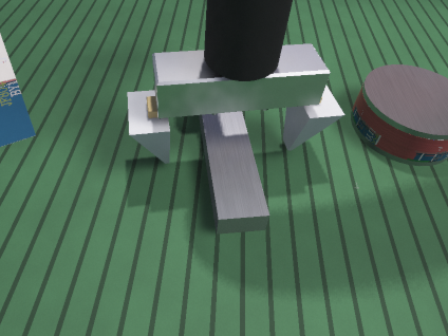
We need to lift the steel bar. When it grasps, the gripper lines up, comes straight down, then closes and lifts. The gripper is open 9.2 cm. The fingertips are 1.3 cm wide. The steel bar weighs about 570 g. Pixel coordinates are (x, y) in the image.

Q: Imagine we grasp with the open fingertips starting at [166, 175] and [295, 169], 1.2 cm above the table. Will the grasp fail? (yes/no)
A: no
